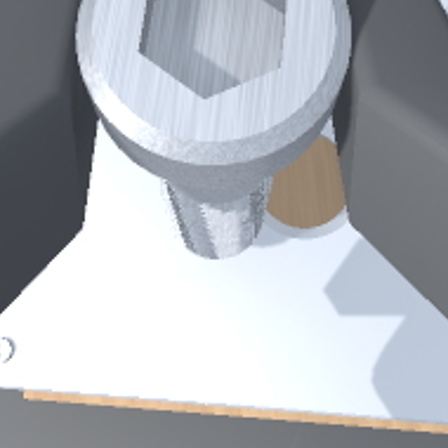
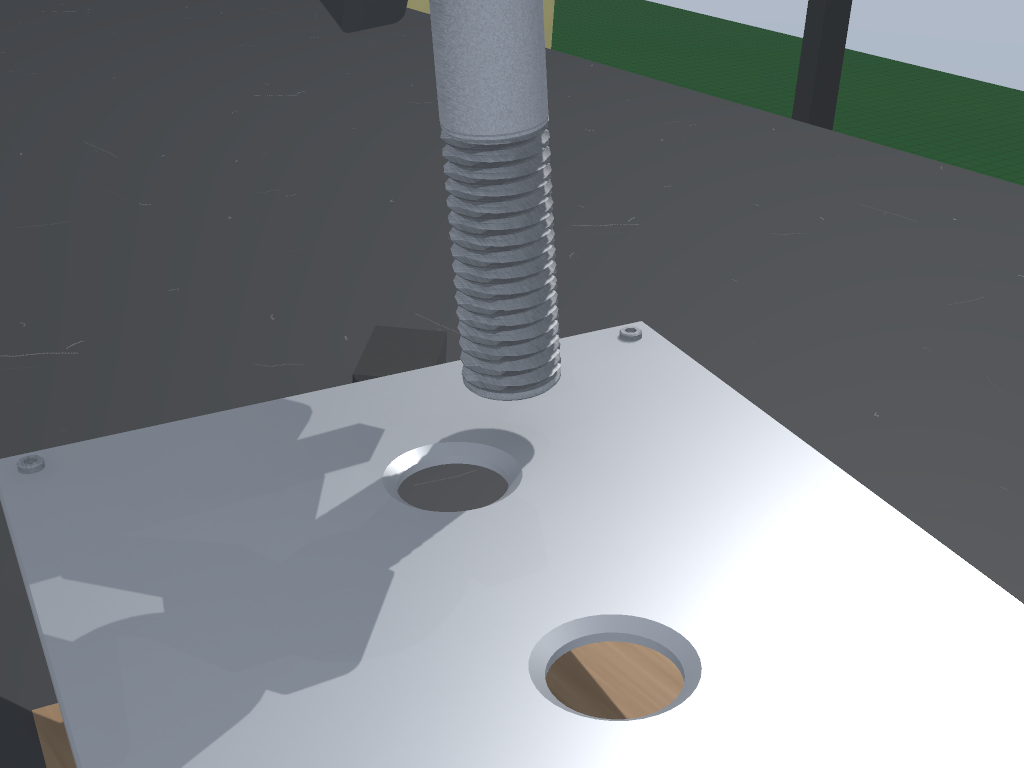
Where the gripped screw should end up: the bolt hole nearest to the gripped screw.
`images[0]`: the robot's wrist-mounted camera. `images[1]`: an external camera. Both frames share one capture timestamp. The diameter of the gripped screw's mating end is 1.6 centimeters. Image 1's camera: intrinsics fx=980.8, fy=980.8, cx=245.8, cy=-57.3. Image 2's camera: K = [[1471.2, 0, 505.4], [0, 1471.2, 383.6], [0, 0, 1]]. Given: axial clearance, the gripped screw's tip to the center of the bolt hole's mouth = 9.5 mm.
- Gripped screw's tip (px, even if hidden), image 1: [216, 210]
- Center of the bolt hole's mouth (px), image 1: [303, 176]
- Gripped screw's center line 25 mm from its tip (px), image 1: [216, 173]
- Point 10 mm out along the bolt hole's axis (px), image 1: [305, 163]
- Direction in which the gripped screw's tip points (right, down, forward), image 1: [-0.02, 0.45, 0.89]
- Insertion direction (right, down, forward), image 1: [0.03, 0.43, 0.90]
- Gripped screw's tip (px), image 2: [512, 377]
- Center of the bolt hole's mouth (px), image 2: [452, 475]
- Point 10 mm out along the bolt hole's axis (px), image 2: [449, 416]
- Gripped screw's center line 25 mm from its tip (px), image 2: [501, 229]
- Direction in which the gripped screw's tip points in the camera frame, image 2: [0.06, 0.87, 0.48]
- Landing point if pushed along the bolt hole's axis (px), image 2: [513, 431]
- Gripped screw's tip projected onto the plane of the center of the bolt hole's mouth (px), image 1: [219, 220]
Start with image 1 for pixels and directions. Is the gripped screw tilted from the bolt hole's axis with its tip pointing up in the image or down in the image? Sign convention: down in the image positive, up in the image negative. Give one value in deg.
1
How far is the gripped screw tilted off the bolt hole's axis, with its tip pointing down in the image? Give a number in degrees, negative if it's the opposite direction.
1
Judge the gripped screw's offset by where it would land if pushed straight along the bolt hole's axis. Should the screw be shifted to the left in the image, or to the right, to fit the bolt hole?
It should be shifted to the right.
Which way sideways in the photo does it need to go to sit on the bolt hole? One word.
right
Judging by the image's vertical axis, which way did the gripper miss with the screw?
Down
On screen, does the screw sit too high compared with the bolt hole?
No
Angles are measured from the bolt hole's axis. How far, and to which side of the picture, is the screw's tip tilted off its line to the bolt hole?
3° to the left
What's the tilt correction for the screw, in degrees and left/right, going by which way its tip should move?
3° right
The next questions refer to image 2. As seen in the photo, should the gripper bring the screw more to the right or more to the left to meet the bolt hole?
It should bring it more to the left.
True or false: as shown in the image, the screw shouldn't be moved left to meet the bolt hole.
False
